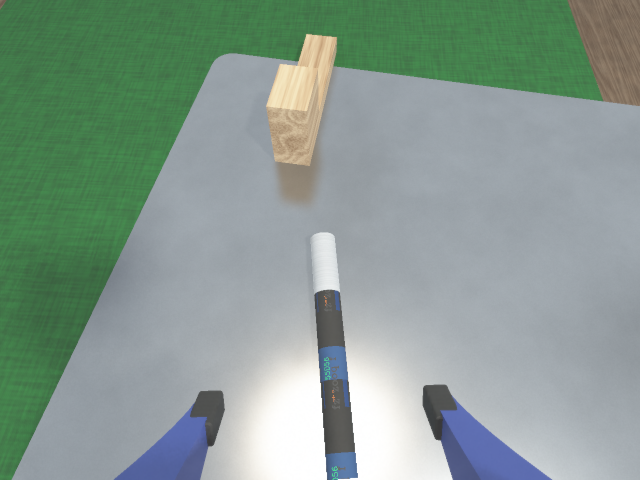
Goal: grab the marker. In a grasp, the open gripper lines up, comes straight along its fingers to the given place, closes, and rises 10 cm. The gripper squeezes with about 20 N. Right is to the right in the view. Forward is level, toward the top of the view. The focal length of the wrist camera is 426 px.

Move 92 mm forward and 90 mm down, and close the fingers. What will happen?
The fingers miss it, and close on air.

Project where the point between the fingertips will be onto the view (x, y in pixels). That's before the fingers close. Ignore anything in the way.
(324, 259)

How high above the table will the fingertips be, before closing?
25 mm

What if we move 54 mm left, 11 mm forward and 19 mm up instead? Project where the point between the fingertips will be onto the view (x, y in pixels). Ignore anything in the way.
(135, 348)

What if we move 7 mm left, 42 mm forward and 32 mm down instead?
(307, 306)
